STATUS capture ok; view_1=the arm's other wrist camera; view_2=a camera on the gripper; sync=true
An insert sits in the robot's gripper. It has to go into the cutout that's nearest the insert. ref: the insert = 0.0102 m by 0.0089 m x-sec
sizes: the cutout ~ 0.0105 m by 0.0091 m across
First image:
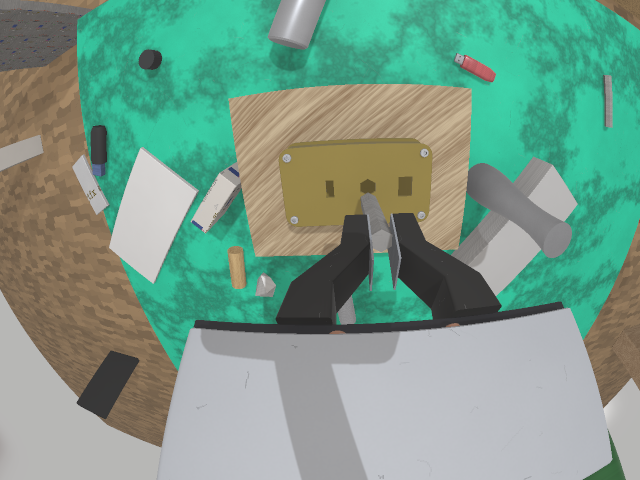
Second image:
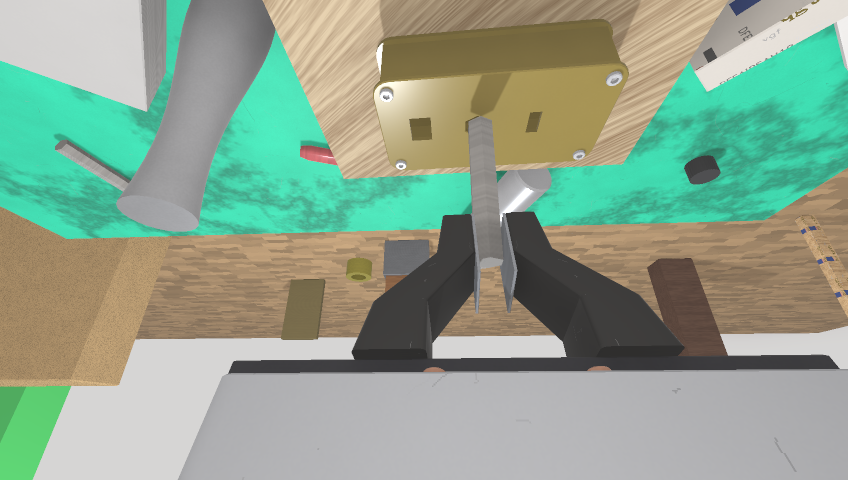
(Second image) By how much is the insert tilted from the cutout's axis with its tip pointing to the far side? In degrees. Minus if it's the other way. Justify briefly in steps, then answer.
If it were straight, the insert would be seen about 46° from end-on
It's seen about 49° from end-on
Its back end leans 49 - 46 = 3° to the far side, so its tip points to the near side
Answer: -3
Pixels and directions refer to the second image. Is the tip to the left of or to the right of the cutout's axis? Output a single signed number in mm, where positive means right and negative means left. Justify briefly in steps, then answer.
Tip at [479, 125], cutout at [476, 126]
Gap along the axis ≈ 6.0 mm
Pushed straight in, it lands at [478, 114]
Its miss has a component of 3.1 px right
Scale that way ≈ 2.52 px/mm
Offset = 3.1 / 2.52 = 1.2 mm
Answer: 1.2
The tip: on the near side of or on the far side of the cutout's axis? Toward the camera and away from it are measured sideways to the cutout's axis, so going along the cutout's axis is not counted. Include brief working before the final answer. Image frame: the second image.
The second image: tip at [479, 125], cutout at [476, 126]
The first image: tip at [368, 200], cutout at [367, 187]
Let g be the gap along the axis, d the offset away from the second image's camera, and s the offset to the right in the second image
s ≈ 1.2 mm
In the second image it looks -0.1 mm out along the axis: 0.72 g + 0.7 d = -0.1
In the first image it looks 7.6 mm out along the axis: 0.31 g - 0.95 d - 0.11 s = 7.6
Solving: g = 5.9 mm, d = -6.2 mm
Answer: near side
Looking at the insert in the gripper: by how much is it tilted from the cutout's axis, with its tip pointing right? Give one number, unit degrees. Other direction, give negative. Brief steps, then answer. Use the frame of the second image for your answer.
Tip at [479, 125]
50 mm back along its center line: [487, 242]
If it were straight, that would be at [490, 239]
The difference has a component of 3.7 px left
At about 3.08 px/mm, that's 3.7 / 3.08 = 1.2 mm
Its back end leans asin(1.2 / 50) = 1° that way, so its tip points right
Answer: 1
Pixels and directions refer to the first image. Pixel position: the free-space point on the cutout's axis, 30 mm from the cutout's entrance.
[372, 205]
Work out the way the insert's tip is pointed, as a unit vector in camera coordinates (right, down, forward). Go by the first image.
[0.04, -0.41, 0.91]
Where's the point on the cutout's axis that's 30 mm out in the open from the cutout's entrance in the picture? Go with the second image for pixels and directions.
[482, 185]
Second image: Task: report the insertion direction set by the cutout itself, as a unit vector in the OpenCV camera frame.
[0.00, -0.89, 0.45]
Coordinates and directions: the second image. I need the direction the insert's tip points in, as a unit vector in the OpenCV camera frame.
[0.02, -0.92, 0.40]
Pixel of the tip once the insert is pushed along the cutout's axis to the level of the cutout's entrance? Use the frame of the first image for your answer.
[367, 197]
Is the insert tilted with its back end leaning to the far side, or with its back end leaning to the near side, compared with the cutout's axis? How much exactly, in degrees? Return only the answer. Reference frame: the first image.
near side, 3 deg
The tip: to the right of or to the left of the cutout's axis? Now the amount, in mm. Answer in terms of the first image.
left, 1.8 mm
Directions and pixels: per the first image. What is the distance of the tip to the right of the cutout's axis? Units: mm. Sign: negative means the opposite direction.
-1.8
